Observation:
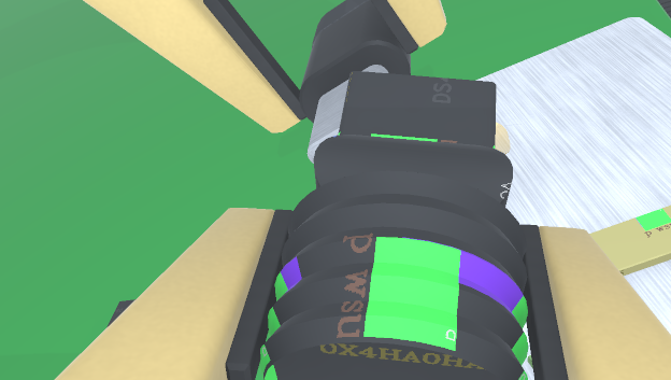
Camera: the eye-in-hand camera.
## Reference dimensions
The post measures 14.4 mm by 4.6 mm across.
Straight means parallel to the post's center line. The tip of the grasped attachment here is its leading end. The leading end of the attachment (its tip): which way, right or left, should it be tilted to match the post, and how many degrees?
Left, 3.5°

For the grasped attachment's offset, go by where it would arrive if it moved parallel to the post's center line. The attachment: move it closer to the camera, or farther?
Farther

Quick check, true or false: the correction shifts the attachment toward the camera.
False

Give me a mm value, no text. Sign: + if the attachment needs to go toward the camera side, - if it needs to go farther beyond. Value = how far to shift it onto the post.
-8.7

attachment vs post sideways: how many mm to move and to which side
11.0 mm, left

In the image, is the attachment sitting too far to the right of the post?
Yes

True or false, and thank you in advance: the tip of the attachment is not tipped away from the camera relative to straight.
True

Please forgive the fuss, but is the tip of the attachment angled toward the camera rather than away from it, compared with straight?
Yes

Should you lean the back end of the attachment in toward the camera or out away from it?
toward

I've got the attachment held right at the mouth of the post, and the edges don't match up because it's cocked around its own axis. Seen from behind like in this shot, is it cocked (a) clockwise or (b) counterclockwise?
a

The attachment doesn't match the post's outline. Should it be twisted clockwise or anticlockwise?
anticlockwise
